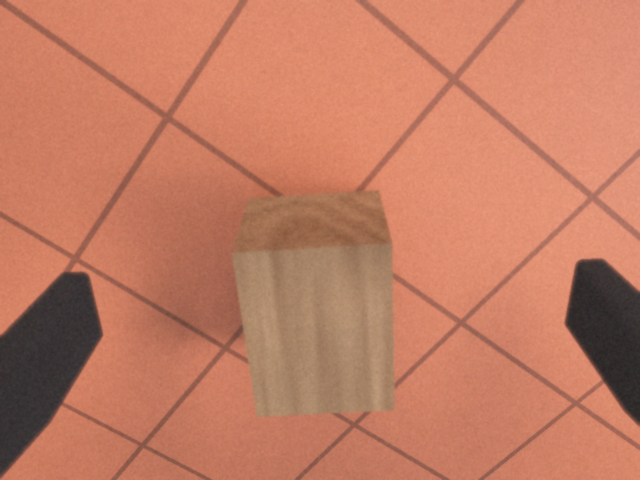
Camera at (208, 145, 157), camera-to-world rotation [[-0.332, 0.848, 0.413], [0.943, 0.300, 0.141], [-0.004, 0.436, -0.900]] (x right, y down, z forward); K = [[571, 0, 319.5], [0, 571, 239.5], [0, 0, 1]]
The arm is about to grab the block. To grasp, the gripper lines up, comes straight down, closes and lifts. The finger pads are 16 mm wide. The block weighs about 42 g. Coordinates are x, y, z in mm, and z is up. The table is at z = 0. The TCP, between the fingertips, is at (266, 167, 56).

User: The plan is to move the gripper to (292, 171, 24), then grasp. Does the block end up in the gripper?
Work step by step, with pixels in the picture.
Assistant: Open fingertips: (133, 322) and (487, 313)
Their height above the table: 24 mm
Way in: clear.
The fingers overlap it by 11 mm from their tips.
Width at the pads: 38 mm
Once gripped, the pads press on it head-on.
Weight: about 42 g
Center of mass: (319, 300), 2 mm horizontally from the middle of where it's gripped
The pads can hold that.
Answer: Yes
